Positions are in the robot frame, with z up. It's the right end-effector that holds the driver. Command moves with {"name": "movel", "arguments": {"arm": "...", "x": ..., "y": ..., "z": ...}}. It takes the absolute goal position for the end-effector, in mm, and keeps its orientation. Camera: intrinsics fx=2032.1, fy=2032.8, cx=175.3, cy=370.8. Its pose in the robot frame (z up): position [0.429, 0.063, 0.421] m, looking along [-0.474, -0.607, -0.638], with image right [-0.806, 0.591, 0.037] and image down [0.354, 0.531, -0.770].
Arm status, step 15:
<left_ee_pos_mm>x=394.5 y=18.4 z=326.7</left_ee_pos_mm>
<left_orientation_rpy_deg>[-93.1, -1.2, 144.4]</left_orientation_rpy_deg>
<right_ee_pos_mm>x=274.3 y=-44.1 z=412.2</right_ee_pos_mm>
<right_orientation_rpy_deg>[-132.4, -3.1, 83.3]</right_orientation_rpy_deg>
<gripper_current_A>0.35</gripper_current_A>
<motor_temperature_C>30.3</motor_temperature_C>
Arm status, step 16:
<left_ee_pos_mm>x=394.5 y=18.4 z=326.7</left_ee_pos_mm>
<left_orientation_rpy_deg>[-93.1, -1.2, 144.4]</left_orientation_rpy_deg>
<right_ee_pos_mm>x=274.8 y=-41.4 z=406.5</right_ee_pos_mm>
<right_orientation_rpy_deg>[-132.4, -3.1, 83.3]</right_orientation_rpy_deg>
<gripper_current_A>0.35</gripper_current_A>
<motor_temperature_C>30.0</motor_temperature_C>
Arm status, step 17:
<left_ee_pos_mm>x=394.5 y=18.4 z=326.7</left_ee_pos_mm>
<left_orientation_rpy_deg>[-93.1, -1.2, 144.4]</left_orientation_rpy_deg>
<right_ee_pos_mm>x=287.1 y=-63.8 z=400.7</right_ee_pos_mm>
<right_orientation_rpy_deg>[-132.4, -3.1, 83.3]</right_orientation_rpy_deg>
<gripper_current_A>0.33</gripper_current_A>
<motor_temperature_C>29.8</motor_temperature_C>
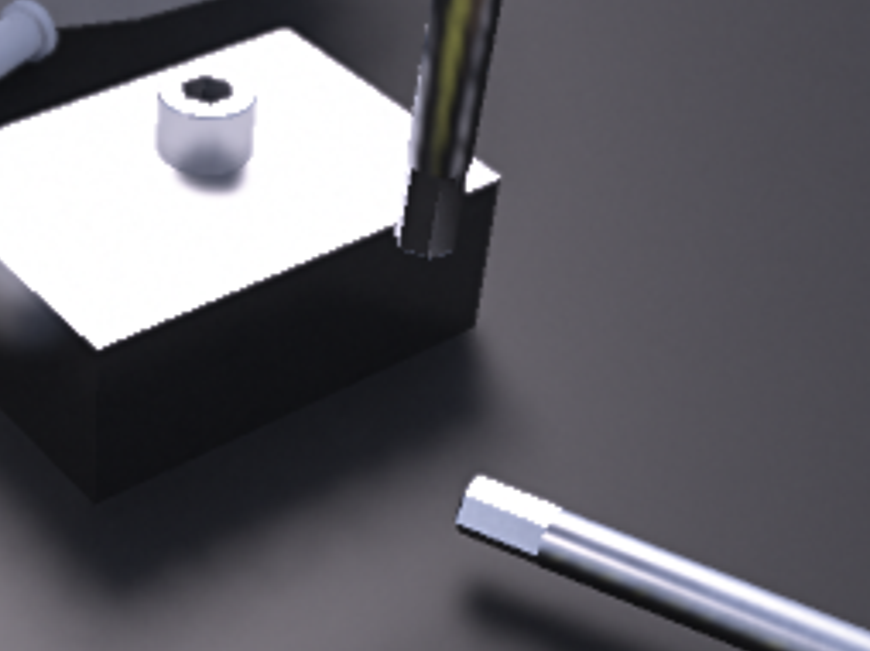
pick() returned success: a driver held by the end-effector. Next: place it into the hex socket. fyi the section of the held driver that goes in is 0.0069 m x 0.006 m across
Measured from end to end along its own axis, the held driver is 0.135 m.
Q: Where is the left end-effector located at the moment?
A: x=394.5 y=18.4 z=326.7
